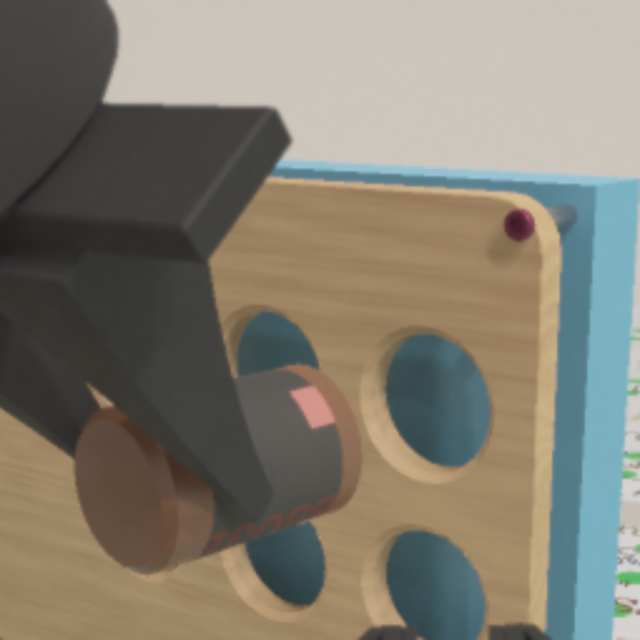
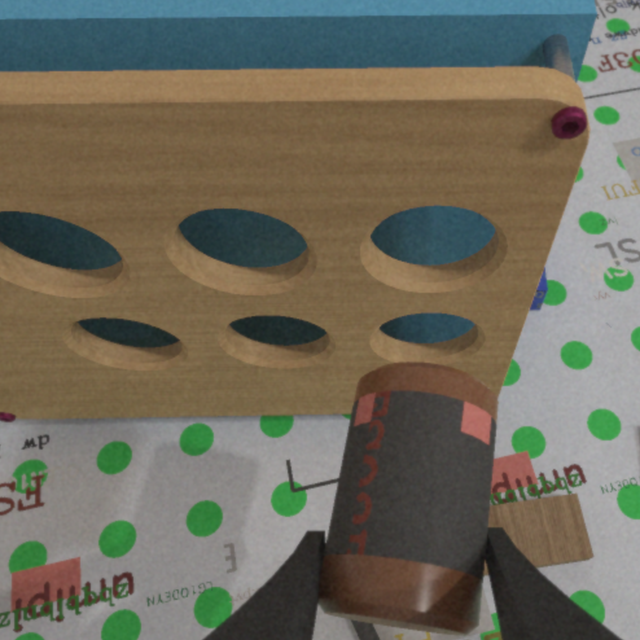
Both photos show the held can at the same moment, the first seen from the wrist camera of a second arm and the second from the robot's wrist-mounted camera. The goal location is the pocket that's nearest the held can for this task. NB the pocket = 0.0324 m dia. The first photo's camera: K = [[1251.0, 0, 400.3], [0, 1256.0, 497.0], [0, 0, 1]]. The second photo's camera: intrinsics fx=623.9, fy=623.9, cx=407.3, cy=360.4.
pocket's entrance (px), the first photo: [424, 406]
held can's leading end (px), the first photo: [315, 438]
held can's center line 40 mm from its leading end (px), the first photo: [155, 483]
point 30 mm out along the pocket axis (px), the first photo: [345, 436]
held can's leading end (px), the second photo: [428, 389]
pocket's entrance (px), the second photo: [433, 253]
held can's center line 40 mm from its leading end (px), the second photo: [401, 577]
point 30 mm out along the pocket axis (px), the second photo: [438, 363]
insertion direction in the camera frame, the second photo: [-0.02, -0.90, 0.43]
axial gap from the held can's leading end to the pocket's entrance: 36.6 mm
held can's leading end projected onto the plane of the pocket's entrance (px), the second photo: [423, 252]
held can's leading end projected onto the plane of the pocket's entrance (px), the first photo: [415, 401]
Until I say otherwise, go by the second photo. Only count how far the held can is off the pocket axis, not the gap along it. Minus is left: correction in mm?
2.5 mm
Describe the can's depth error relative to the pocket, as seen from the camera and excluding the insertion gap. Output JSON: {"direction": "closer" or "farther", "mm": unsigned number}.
{"direction": "closer", "mm": 0.9}
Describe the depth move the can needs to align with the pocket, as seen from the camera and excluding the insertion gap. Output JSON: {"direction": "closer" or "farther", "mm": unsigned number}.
{"direction": "farther", "mm": 0.9}
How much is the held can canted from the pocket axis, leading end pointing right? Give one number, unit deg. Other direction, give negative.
9.3
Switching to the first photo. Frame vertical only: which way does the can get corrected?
Toward the bottom
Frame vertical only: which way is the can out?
Toward the top
